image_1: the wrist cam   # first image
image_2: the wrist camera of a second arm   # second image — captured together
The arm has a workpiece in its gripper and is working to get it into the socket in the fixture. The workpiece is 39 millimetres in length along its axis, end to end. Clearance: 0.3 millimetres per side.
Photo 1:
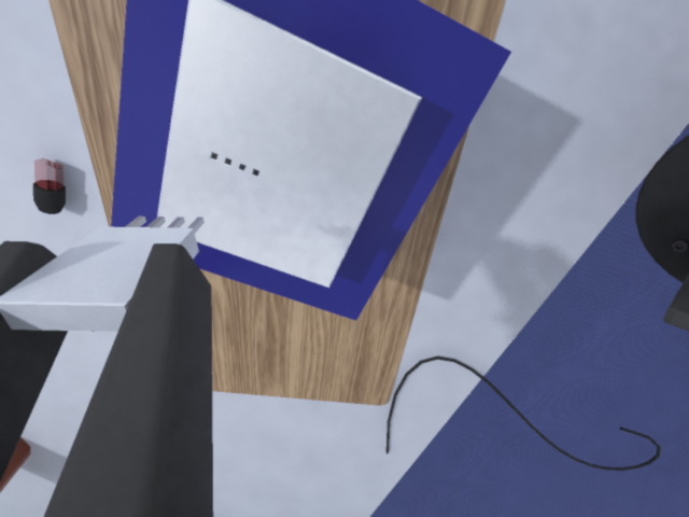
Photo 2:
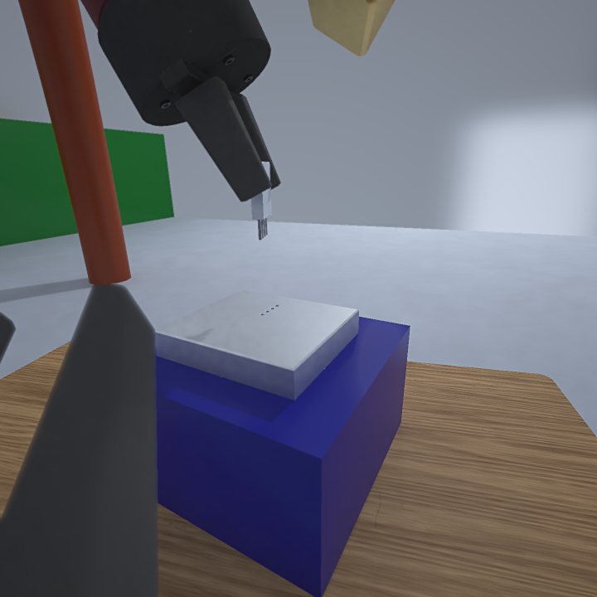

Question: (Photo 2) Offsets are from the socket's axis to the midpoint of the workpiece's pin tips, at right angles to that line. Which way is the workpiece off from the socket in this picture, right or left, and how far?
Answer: Left, 1.7 mm
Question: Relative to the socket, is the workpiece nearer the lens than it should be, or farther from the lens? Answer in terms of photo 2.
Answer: Farther
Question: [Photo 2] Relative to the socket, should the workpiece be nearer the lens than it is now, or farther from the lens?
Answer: Nearer
